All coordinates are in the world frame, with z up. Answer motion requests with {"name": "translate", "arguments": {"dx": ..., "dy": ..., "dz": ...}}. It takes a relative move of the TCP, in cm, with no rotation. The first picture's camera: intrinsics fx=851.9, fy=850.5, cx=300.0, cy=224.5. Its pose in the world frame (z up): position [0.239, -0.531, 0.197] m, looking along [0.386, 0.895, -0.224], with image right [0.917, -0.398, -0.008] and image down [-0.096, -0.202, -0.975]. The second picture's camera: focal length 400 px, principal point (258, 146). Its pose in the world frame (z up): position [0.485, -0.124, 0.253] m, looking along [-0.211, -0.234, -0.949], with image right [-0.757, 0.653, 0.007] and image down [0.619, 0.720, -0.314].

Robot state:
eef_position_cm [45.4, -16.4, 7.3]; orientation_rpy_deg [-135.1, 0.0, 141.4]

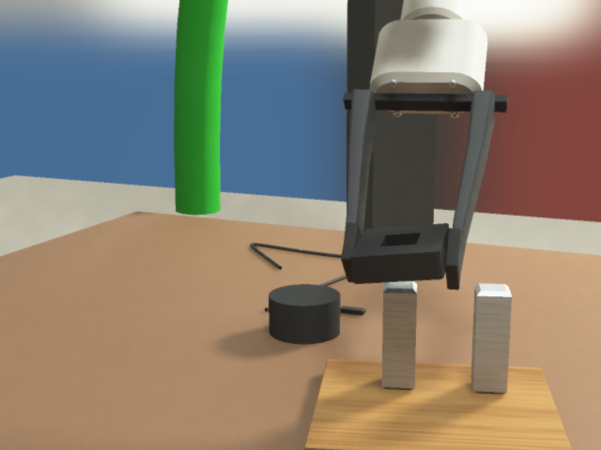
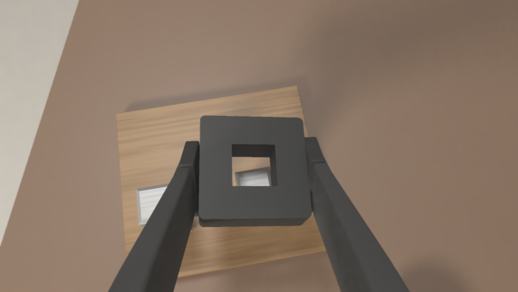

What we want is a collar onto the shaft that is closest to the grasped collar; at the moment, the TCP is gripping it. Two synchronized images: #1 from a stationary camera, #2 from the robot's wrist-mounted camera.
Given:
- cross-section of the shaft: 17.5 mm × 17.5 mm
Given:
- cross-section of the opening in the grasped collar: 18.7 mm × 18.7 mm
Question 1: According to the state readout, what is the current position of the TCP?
[45.4, -16.4, 7.3]
